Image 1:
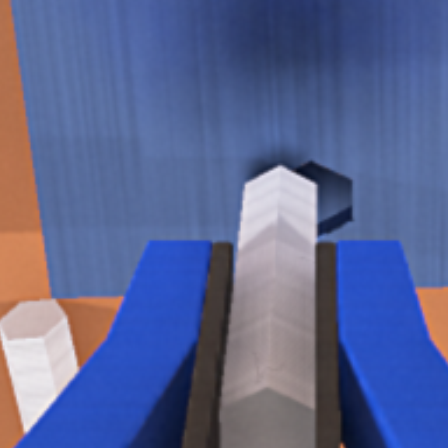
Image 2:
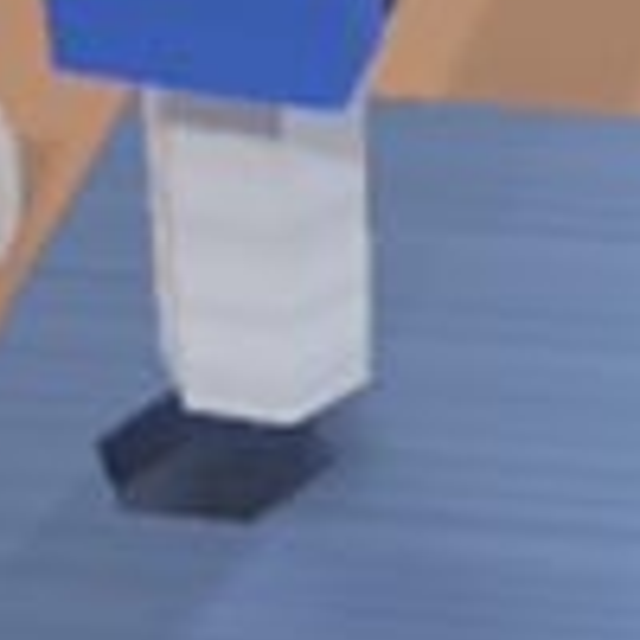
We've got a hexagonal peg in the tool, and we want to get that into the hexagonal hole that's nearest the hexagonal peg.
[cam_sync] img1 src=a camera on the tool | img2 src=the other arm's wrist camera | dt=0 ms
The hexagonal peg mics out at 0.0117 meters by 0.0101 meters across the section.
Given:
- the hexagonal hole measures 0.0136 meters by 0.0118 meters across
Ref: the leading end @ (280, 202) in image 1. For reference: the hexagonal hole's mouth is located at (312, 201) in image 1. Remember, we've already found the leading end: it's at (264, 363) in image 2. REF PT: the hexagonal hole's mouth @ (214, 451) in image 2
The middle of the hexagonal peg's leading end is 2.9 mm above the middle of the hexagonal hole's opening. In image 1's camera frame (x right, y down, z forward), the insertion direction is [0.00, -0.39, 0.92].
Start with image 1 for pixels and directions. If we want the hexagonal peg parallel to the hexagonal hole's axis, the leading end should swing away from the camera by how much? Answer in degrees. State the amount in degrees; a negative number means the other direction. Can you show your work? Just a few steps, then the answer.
If it were straight, the hexagonal peg would be seen about 33° from end-on
It's seen about 29° from end-on
Its tail end leans 33 - 29 = 4° toward the camera, so its leading end points away from the camera
Final answer: -4

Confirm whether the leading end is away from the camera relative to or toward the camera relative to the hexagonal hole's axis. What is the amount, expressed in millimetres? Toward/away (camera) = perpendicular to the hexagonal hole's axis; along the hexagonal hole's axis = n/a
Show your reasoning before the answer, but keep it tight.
Image 1: leading end at (280, 202), hexagonal hole at (312, 201)
Image 2: leading end at (264, 363), hexagonal hole at (214, 451)
Let g be the gap along the axis, d the offset away from image 1's camera, and s the offset to the right in image 1
s ≈ -4.6 mm
In image 1 it looks 0.1 mm out along the axis: 0.54 g + 0.84 d + 0.02 s = 0.1
In image 2 it looks 4.5 mm out along the axis: 0.81 g + 0.22 d - 0.54 s = 4.5
Solving: g = 2.9 mm, d = -1.7 mm
Final answer: toward, 1.7 mm

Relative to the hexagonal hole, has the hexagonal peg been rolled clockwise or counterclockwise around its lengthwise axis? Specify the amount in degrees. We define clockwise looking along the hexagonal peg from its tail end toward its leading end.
clockwise, 2°

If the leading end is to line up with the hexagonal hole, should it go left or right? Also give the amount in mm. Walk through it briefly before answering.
Leading end at (280, 202), hexagonal hole at (312, 201)
Gap along the axis ≈ 2.9 mm
Pushed straight in, it lands at (281, 191)
Its miss has a component of 31.6 px left
Scale that way ≈ 6.83 px/mm
Offset = 31.6 / 6.83 = 4.6 mm
Final answer: right, 4.6 mm
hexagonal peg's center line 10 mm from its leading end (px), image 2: (258, 206)
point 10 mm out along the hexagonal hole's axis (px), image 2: (194, 296)
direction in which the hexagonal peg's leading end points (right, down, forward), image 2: [-0.08, 0.74, 0.67]
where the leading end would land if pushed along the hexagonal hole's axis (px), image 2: (269, 407)

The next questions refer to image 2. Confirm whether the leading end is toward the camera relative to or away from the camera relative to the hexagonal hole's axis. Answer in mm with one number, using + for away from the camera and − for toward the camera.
3.7
